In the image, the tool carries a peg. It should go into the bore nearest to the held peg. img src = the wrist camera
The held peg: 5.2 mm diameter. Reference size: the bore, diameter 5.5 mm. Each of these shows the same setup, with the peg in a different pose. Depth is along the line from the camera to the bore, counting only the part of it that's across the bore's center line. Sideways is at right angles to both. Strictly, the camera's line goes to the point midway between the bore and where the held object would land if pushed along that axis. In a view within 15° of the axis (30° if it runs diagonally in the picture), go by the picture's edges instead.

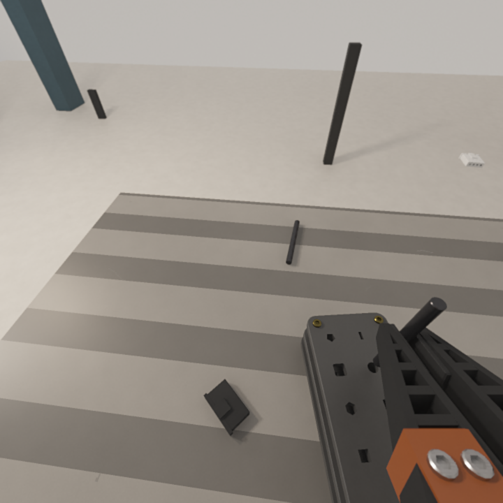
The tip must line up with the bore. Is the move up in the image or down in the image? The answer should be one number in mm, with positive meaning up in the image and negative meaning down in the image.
-0.1

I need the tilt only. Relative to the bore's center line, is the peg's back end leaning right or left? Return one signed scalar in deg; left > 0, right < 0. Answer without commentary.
0

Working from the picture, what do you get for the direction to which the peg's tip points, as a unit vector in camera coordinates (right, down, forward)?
[-0.01, 0.68, 0.73]

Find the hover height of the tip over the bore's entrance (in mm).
7.5 mm

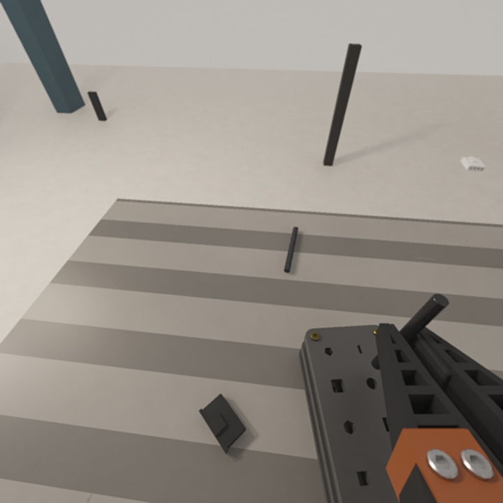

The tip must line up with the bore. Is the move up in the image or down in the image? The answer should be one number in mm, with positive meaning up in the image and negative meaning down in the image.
-5.9

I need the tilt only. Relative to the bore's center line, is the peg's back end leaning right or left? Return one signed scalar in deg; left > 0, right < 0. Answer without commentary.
-4

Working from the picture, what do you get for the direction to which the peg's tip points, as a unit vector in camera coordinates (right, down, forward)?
[-0.06, 0.72, 0.70]

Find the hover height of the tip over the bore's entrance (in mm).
9.6 mm

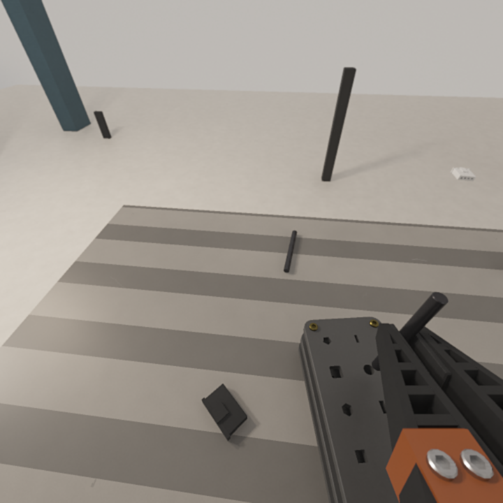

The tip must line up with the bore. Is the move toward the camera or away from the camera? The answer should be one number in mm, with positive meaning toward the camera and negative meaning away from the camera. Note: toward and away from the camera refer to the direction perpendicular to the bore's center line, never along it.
-1.6

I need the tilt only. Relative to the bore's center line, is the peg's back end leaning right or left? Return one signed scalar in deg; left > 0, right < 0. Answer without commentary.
-2

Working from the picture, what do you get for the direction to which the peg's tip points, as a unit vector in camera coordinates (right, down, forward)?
[-0.07, 0.73, 0.68]

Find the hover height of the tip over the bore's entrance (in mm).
10.3 mm

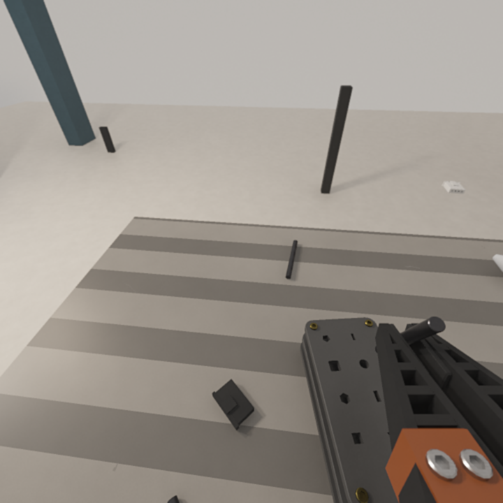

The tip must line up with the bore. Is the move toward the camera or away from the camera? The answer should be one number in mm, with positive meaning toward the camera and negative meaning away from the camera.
-1.9

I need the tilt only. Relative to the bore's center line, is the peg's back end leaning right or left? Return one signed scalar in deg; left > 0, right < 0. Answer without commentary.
-10

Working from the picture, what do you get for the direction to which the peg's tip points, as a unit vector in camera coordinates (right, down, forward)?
[0.10, 0.49, 0.87]

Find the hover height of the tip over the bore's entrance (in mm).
22.5 mm

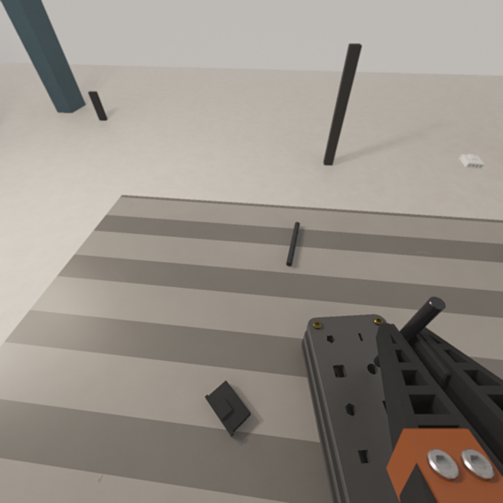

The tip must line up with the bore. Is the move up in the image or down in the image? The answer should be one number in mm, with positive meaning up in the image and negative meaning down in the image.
0.0

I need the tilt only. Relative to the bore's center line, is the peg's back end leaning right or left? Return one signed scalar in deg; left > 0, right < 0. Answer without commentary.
0

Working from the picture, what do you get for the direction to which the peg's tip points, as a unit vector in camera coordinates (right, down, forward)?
[0.00, 0.69, 0.73]

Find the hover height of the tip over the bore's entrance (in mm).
9.2 mm

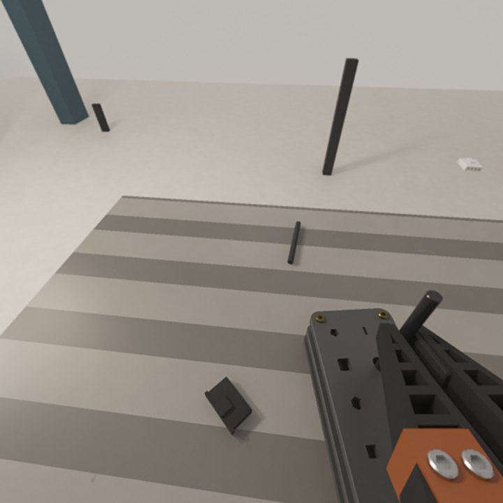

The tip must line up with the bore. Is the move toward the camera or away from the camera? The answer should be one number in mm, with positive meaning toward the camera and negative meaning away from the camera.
-2.9

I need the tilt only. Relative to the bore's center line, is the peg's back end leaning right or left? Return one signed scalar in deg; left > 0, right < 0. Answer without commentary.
+2

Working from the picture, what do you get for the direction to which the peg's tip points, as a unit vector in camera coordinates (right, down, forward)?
[-0.01, 0.75, 0.66]

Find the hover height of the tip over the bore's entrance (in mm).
2.5 mm

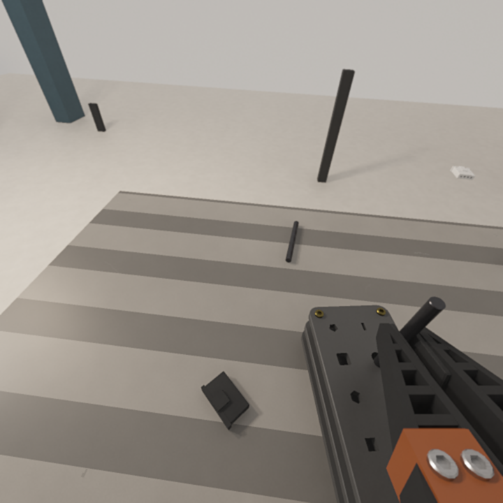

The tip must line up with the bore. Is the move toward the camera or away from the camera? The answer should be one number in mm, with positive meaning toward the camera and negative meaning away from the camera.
-2.1

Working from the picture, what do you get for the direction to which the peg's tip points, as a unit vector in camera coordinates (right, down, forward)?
[0.00, 0.69, 0.73]

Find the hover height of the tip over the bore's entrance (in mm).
0.5 mm

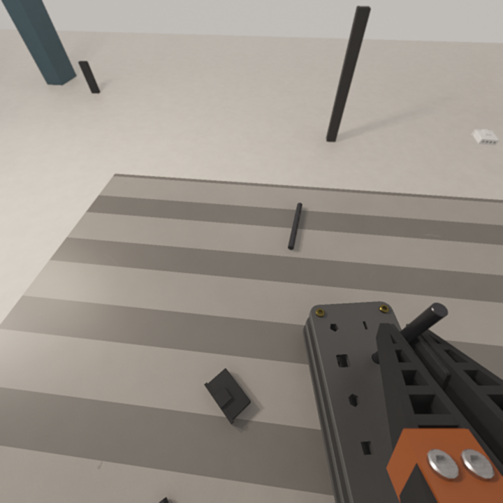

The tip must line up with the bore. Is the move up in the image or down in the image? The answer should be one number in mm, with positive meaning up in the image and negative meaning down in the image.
+0.1

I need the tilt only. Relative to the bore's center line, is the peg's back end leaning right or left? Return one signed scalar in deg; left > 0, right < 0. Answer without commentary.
0

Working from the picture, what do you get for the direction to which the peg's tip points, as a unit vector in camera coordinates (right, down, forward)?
[0.00, 0.63, 0.78]

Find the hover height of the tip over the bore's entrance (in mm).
0.4 mm
